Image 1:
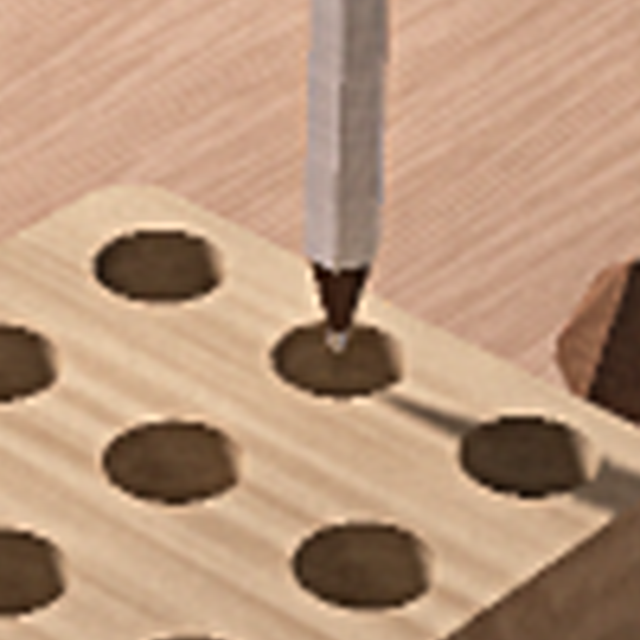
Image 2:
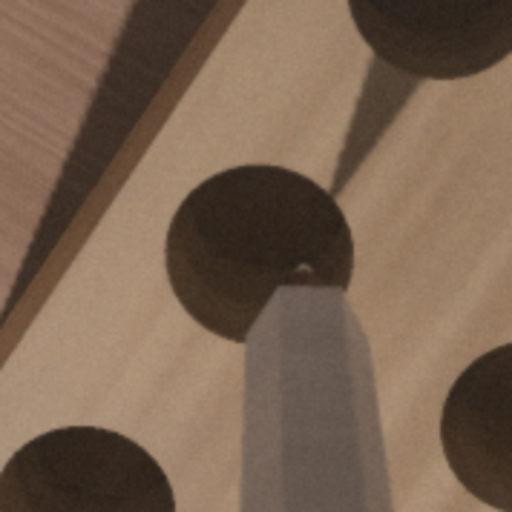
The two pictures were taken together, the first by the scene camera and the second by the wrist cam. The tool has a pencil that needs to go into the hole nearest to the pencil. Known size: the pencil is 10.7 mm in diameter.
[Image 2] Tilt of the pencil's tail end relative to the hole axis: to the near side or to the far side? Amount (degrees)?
Near side, 1 degree

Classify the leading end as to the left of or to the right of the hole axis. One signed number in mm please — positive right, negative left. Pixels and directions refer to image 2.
4.4

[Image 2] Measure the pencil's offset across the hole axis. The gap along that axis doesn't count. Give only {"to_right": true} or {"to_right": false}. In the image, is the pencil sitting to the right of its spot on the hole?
{"to_right": true}

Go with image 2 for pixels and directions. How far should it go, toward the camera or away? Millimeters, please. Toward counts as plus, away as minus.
-0.7 mm
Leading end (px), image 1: (337, 350)
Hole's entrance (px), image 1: (340, 358)
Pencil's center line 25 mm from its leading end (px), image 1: (343, 194)
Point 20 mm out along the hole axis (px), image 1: (343, 232)
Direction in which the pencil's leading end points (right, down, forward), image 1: [-0.08, 0.74, 0.67]
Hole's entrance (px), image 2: (259, 255)
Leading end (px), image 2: (303, 269)
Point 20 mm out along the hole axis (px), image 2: (247, 337)
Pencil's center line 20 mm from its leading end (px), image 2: (308, 353)
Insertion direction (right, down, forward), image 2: [0.02, -0.13, 0.99]
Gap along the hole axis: 4.4 mm
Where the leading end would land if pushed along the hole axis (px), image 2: (305, 253)
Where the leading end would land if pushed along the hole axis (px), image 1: (337, 377)

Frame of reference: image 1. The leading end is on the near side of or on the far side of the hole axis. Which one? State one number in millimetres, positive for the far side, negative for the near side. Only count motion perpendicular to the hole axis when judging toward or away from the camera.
-4.5

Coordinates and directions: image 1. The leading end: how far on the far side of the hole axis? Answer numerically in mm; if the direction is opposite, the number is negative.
-4.5

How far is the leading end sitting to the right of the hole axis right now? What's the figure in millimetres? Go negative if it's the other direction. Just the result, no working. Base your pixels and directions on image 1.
-0.3
